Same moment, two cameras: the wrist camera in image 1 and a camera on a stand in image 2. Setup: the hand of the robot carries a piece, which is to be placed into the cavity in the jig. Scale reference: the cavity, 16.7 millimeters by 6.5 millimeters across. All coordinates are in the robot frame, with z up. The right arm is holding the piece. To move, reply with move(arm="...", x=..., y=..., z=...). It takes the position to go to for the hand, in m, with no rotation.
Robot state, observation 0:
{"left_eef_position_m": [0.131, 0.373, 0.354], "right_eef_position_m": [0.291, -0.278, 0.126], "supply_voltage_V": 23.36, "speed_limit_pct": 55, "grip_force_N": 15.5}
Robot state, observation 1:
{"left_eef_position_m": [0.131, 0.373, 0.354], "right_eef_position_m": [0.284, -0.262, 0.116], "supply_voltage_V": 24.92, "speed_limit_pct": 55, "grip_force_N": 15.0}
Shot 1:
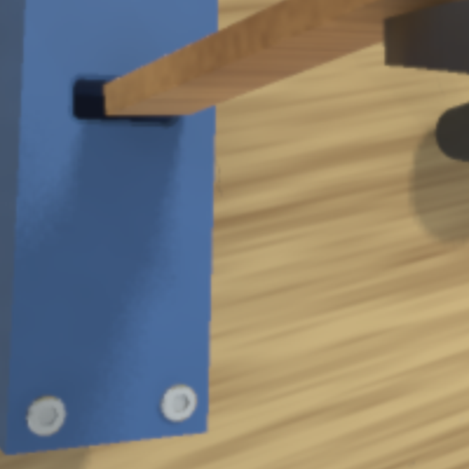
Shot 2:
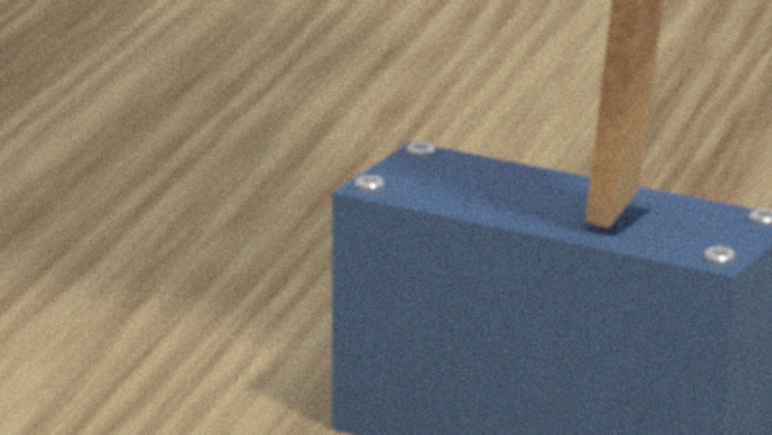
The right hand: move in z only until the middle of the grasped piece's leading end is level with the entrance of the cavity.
move(arm="right", x=0.284, y=-0.262, z=0.113)
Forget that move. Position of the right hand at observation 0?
[0.291, -0.278, 0.126]
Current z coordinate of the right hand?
0.116 m
